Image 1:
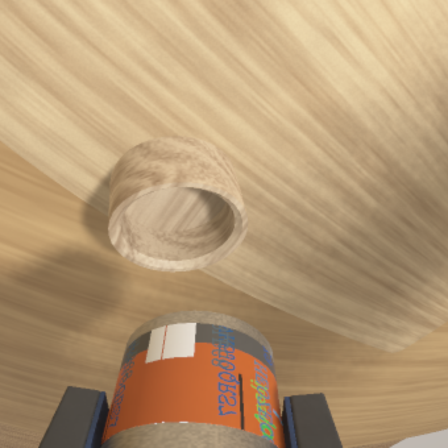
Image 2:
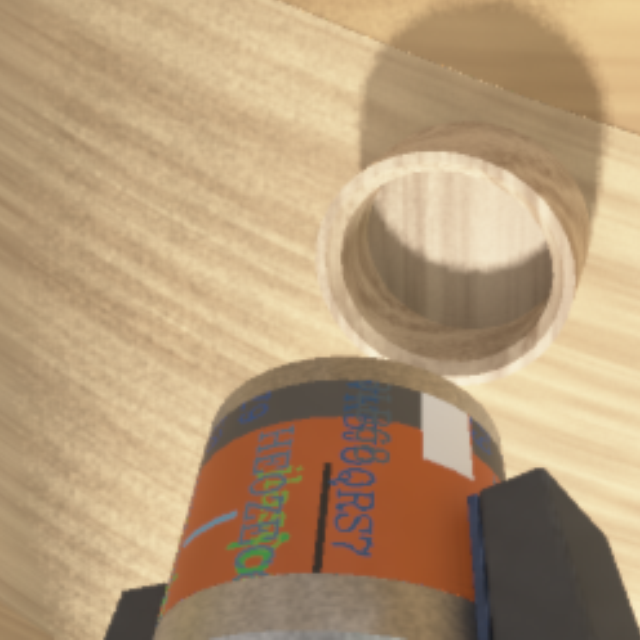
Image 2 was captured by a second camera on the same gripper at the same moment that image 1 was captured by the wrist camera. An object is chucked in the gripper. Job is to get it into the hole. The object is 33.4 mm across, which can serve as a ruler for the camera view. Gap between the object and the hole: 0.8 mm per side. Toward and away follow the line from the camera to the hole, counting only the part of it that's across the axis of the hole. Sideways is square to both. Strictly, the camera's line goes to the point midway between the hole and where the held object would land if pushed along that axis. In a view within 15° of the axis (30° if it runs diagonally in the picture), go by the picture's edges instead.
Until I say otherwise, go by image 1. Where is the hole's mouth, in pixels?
[178, 231]
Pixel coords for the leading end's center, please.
[199, 356]
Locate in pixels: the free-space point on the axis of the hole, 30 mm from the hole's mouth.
[189, 312]
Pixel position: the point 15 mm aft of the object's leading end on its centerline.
[196, 402]
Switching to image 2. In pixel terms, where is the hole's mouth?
[440, 274]
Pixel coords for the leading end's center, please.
[355, 447]
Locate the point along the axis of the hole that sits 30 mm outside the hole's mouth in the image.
[382, 352]
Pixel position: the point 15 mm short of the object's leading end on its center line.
[349, 537]
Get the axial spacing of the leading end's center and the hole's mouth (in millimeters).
46.5
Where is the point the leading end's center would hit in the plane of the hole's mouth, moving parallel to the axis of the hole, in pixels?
[453, 303]
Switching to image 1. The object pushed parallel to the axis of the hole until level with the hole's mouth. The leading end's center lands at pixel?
[180, 219]
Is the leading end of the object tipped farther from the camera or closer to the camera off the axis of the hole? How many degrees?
19° farther
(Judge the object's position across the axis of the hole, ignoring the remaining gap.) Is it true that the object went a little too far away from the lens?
No
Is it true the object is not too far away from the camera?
Yes
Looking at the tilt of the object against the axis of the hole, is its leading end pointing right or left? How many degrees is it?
8° right
